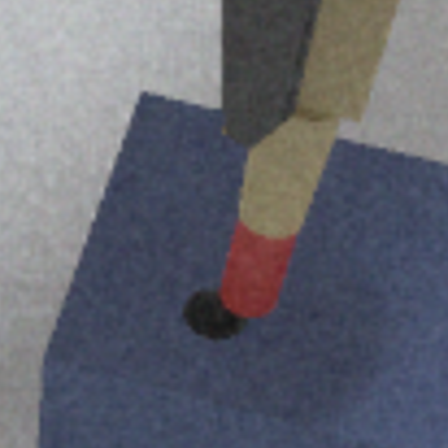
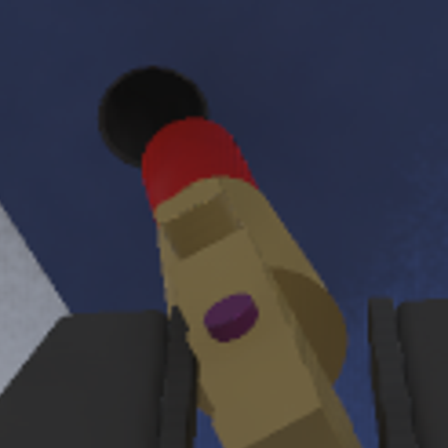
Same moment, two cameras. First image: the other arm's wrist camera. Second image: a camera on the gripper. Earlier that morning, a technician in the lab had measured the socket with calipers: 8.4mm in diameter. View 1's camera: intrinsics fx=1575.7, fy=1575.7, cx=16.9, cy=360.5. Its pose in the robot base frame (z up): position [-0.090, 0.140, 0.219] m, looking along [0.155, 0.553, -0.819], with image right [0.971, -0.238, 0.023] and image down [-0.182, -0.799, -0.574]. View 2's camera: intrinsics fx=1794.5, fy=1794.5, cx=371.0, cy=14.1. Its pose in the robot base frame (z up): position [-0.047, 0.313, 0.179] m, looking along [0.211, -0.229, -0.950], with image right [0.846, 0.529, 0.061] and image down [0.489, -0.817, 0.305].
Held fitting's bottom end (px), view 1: (247, 298)
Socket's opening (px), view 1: (215, 314)
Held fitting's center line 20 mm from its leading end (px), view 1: (277, 189)
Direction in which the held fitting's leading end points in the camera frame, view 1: [-0.09, 0.69, 0.72]
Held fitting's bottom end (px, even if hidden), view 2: (191, 164)
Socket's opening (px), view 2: (153, 118)
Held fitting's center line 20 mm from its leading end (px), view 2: (226, 256)
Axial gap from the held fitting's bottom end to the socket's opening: 3.4 mm
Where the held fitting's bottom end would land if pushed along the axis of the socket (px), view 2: (192, 148)
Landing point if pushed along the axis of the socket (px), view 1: (244, 312)
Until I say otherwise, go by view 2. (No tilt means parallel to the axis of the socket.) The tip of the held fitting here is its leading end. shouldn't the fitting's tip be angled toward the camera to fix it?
yes
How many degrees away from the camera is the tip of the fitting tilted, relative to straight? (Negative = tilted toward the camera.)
4°
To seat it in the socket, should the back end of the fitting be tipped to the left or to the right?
left
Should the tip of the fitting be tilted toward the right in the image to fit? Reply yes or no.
yes
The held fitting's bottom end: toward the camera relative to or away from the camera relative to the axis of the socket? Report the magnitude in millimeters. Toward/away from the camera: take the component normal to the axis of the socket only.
2.3 mm away
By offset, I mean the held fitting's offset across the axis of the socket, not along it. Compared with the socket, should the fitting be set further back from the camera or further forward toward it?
Further forward
